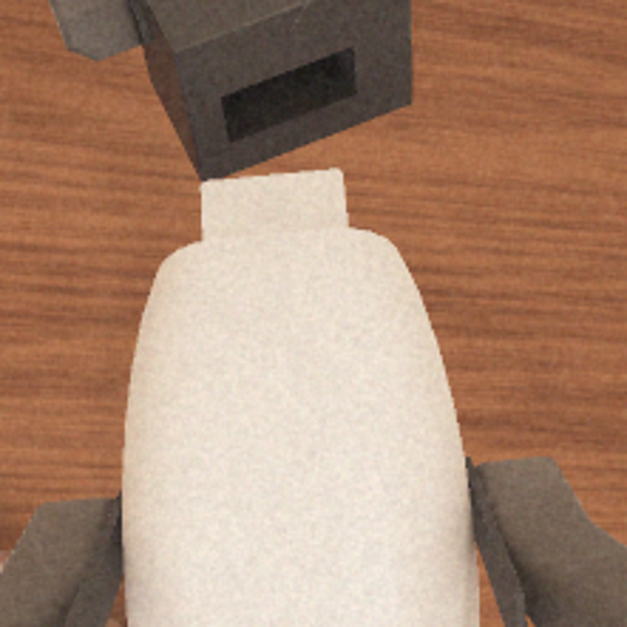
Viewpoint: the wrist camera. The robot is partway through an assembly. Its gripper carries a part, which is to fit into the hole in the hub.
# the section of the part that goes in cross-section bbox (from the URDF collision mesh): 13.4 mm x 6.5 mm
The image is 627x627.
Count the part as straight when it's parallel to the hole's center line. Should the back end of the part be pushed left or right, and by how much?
Right, 19°
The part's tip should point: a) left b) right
a
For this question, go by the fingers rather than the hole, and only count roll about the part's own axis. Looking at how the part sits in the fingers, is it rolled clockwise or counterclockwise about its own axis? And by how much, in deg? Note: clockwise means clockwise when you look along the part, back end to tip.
0°
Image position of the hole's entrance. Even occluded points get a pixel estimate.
(290, 95)
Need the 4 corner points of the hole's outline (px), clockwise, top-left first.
(220, 97), (353, 46), (357, 94), (229, 143)
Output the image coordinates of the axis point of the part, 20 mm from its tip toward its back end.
(287, 378)
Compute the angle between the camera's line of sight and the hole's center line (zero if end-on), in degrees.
52
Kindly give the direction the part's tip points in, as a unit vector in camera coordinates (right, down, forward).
[-0.07, -0.83, 0.55]
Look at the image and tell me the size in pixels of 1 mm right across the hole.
10.0
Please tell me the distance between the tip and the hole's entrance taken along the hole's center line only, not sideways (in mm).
10.2
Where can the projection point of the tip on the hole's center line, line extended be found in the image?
(332, 168)
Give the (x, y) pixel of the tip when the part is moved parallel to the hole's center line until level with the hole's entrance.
(234, 119)
